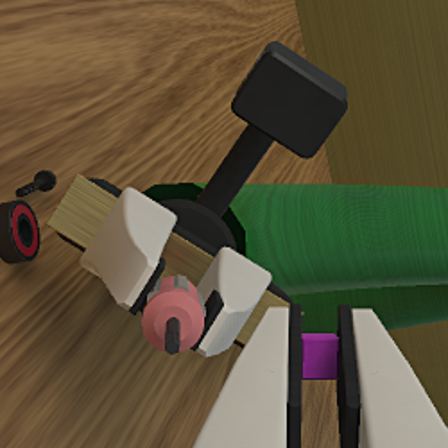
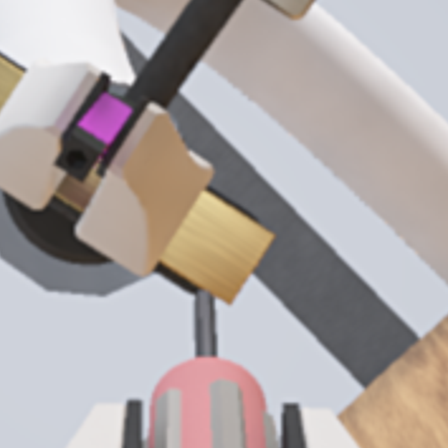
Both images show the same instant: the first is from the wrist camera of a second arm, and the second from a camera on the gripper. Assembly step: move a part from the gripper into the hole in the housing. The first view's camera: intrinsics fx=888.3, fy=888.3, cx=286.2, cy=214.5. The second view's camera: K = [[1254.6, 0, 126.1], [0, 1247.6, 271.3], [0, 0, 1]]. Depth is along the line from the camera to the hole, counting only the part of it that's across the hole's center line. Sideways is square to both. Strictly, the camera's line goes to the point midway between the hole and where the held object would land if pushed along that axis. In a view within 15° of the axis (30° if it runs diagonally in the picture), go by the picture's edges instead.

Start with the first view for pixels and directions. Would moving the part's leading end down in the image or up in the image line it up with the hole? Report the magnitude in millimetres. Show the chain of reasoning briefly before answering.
Tip at [172, 347], hole at [316, 350]
Gap along the axis ≈ 15.6 mm
Pushed straight in, it lands at [160, 351]
Its miss has a component of 2.0 px down in the image
Scale that way ≈ 5.63 px/mm
Offset = 2.0 / 5.63 = 0.4 mm
Answer: Up, 0.4 mm
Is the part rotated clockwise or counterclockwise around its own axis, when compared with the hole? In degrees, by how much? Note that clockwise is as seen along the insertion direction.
Counterclockwise, 8 degrees
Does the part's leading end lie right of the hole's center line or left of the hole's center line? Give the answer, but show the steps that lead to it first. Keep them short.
Tip at [172, 347], hole at [316, 350]
Gap along the axis ≈ 15.6 mm
Pushed straight in, it lands at [160, 351]
Its miss has a component of 155.7 px left
Scale that way ≈ 5.57 px/mm
Offset = 155.7 / 5.57 = 28.0 mm
Answer: Left
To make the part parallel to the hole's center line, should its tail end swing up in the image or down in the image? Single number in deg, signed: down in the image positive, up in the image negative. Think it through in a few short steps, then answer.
Tip at [172, 347]
50 mm back along its center line: [173, 312]
If it were straight, that would be at [199, 336]
The difference has a component of 23.6 px up in the image
At about 3.98 px/mm, that's 23.6 / 3.98 = 5.9 mm
Its tail end leans asin(5.9 / 50) = 7° that way, so its tip points down in the image
Answer: 7
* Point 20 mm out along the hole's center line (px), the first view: [313, 344]
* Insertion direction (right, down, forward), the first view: [-0.01, -0.09, -1.00]
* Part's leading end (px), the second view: [204, 298]
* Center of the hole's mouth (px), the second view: [76, 159]
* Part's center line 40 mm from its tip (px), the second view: [208, 433]
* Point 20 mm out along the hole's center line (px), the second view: [41, 204]
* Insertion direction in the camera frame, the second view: [0.22, -0.41, 0.89]
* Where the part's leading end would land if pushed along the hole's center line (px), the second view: [220, 257]
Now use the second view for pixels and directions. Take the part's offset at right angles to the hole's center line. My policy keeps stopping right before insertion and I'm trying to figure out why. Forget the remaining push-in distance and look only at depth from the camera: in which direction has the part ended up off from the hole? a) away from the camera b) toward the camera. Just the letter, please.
a
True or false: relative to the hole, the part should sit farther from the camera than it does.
False
